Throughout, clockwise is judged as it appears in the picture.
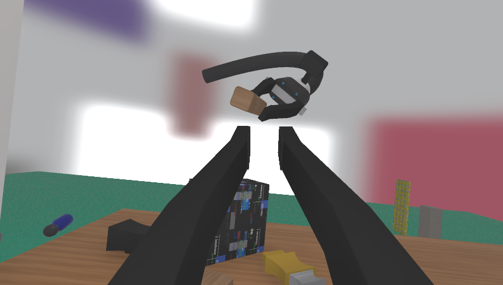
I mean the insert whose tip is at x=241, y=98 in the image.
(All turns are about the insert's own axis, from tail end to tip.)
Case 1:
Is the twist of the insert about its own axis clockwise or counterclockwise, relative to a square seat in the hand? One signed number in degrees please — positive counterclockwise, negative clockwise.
18

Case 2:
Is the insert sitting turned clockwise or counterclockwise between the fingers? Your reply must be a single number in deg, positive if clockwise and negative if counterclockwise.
-18
